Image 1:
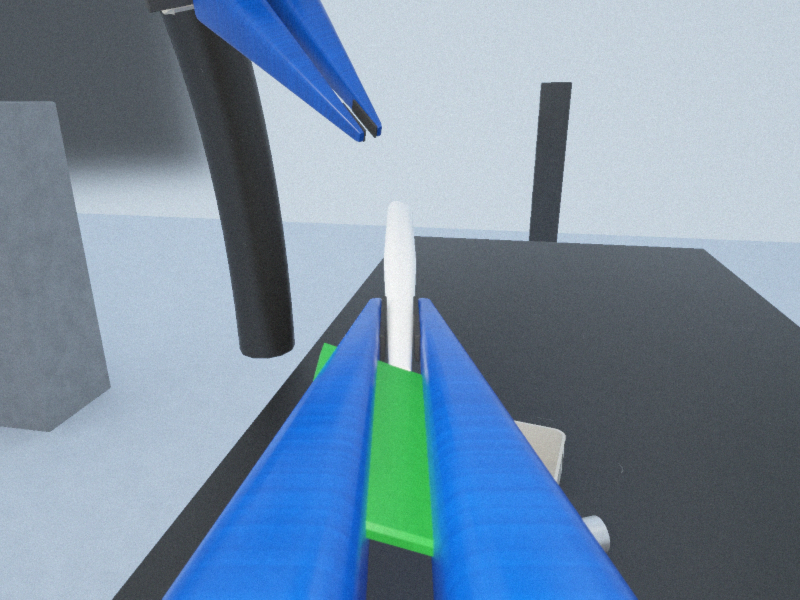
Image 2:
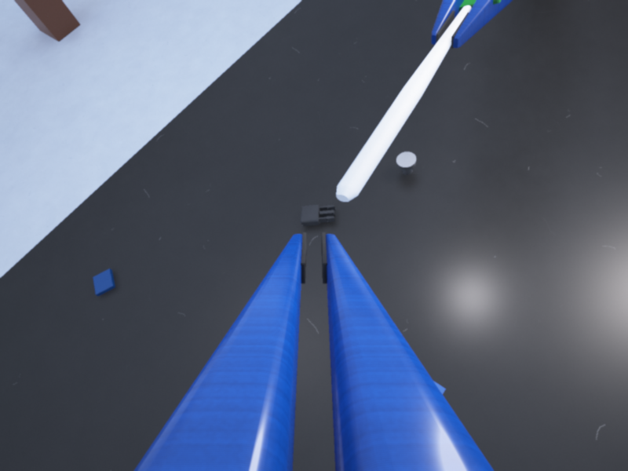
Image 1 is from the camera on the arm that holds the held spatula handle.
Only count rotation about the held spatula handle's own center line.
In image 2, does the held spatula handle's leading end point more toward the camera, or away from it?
toward
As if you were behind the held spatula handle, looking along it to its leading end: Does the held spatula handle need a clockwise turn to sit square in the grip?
no
